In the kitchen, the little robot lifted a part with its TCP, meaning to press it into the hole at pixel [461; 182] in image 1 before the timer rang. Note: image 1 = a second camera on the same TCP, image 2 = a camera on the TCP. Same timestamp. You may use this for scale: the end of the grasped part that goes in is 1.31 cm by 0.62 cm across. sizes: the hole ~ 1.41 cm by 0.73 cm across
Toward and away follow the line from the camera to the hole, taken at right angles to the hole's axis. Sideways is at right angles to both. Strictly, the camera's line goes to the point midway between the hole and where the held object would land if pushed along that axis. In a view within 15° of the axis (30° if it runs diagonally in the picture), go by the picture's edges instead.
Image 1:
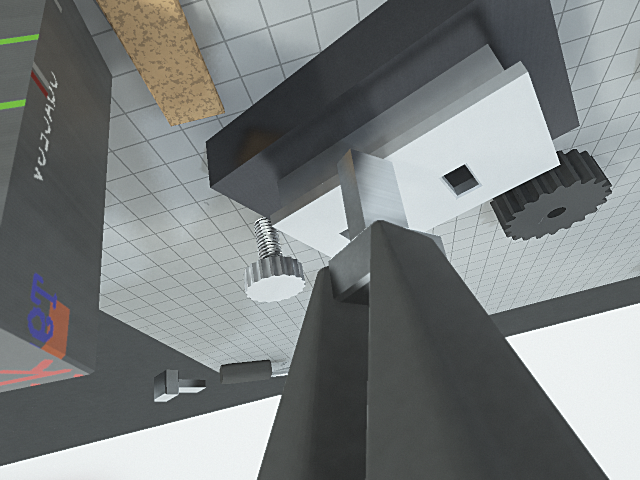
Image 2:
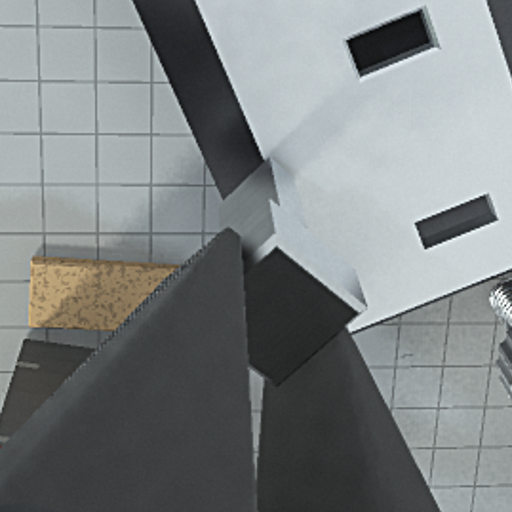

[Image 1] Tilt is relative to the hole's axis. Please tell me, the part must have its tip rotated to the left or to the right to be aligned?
To the left.
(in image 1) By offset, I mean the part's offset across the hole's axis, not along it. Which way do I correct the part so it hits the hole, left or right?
right
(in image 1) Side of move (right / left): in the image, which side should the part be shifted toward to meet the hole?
Right
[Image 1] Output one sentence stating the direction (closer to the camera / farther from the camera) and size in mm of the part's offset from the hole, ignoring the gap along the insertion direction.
The part is 28 mm closer to the camera.
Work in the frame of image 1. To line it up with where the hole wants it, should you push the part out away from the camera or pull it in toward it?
Push out
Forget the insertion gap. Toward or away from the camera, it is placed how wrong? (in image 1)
Too much toward the camera
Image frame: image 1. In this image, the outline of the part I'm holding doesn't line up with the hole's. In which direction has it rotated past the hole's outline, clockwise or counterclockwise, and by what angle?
Counterclockwise, 24.3°.
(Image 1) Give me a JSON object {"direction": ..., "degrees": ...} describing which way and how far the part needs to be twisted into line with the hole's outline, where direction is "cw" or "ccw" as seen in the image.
{"direction": "cw", "degrees": 24.3}
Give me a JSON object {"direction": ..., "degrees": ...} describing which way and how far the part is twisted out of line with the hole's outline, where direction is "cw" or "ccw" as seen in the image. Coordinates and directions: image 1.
{"direction": "ccw", "degrees": 24.3}
